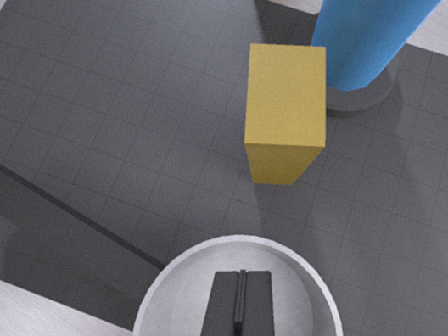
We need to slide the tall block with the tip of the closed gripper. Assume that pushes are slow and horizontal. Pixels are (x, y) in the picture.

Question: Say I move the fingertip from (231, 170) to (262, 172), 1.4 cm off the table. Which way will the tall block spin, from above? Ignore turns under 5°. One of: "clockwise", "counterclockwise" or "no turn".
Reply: counterclockwise
